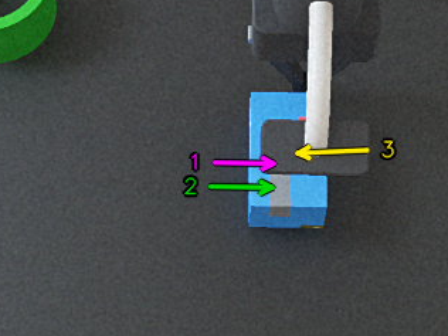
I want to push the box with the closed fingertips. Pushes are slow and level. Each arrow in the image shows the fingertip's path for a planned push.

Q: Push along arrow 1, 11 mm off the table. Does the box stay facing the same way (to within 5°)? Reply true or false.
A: true
